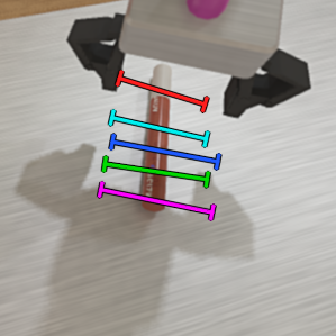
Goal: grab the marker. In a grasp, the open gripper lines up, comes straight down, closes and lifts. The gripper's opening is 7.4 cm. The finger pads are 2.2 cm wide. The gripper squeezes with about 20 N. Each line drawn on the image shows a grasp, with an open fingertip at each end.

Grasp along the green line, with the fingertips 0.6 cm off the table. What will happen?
It's held firmly, and lifts cleanly.
